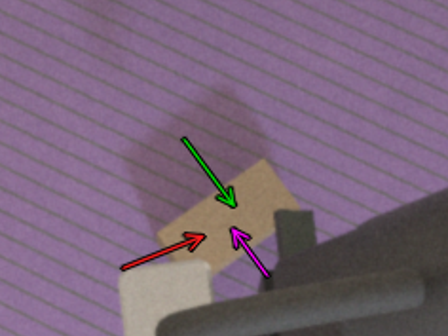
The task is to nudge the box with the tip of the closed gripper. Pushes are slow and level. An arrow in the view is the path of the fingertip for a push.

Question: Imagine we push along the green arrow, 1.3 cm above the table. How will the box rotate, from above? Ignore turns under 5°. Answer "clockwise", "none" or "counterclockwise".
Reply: clockwise
